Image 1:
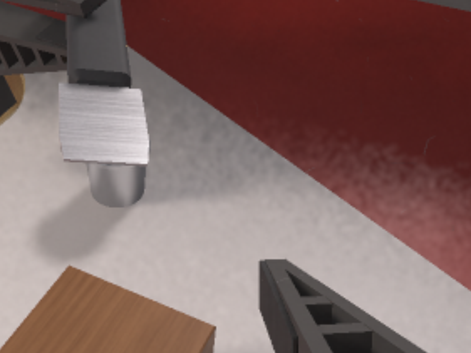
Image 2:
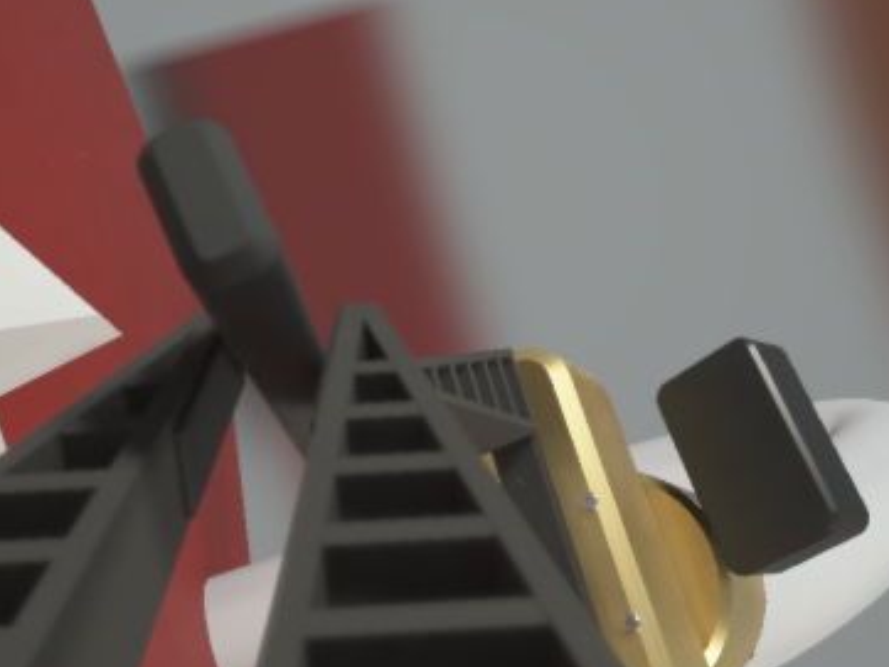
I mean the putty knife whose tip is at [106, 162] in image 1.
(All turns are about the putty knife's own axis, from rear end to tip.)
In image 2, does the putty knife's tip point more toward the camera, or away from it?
Away
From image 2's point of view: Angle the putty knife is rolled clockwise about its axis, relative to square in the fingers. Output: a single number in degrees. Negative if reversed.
-24.3
